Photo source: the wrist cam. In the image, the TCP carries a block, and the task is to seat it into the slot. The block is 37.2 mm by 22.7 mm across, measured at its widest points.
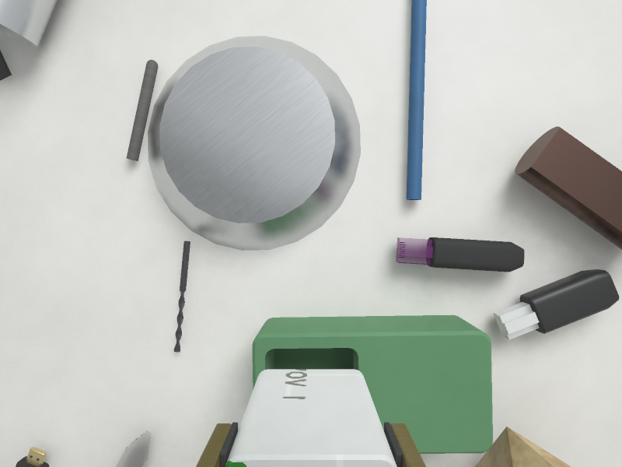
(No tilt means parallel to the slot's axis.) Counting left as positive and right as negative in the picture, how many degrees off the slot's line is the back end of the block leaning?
-1.7°
